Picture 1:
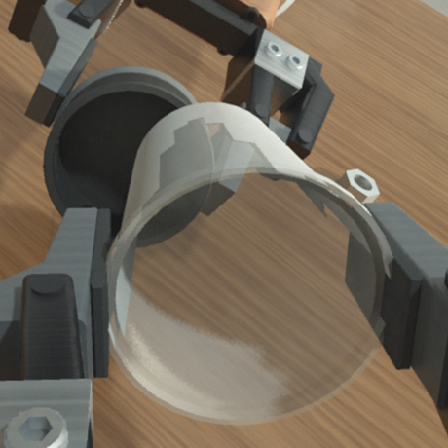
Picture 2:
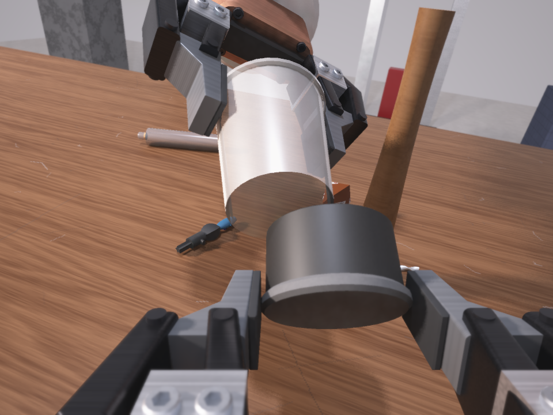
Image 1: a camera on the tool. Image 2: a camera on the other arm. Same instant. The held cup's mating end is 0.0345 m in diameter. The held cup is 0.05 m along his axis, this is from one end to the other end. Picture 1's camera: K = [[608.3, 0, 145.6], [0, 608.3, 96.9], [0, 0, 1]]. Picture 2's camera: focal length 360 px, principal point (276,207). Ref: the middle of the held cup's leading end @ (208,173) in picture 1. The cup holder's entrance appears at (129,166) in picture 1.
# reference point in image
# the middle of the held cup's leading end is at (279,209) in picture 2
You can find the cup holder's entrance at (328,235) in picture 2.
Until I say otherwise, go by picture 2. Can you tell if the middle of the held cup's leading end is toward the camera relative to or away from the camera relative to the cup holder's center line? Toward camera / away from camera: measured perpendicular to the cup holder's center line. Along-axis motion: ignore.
toward
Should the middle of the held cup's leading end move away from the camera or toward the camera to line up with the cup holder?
away
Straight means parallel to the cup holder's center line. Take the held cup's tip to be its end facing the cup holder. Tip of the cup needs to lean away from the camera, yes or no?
Yes
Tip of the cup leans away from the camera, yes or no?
No
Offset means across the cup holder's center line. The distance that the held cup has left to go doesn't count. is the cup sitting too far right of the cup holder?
no
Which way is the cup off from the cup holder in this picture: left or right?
left
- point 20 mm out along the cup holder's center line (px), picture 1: (127,191)
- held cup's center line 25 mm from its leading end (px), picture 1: (224,225)
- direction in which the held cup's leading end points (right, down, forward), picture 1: [-0.03, -0.28, 0.96]
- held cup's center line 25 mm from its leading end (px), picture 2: (273,154)
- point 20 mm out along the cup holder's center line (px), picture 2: (324,185)
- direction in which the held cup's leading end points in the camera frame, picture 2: [0.08, 0.79, -0.61]
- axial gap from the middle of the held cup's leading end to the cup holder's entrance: 5 mm
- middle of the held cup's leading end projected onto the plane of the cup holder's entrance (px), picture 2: (280,222)
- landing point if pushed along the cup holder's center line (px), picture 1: (205,167)
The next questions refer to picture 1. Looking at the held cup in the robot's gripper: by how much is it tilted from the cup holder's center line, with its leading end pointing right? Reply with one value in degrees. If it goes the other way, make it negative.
-0.8
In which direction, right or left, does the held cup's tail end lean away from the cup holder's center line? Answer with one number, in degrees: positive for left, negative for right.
-0.8
